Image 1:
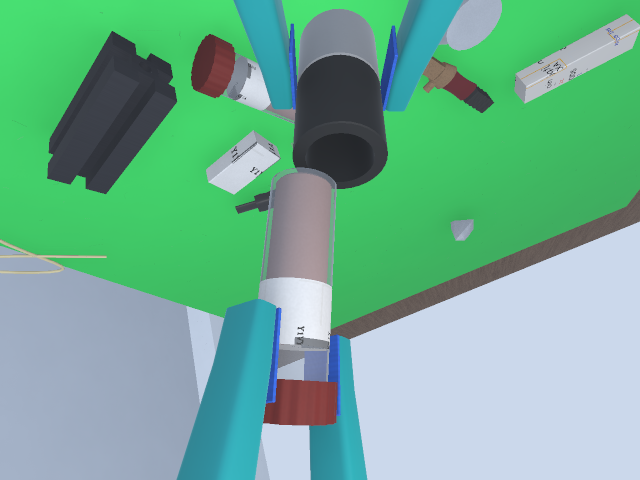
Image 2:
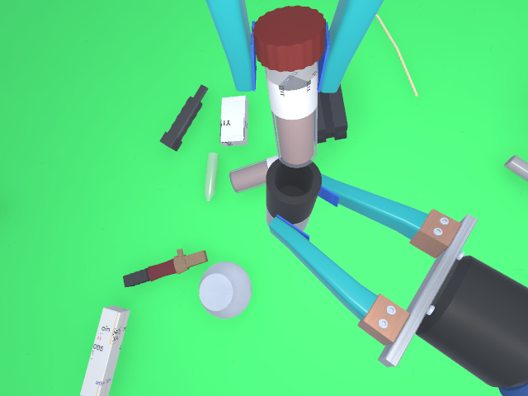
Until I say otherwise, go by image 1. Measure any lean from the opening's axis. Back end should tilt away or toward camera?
toward

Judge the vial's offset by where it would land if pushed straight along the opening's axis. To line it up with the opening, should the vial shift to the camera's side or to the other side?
the camera's side

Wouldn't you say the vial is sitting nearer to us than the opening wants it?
No

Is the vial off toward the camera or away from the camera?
away from the camera

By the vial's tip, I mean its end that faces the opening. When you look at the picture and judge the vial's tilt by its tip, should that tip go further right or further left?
The tip should go further left.

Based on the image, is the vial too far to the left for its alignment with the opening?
Yes

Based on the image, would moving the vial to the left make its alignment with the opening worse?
Yes
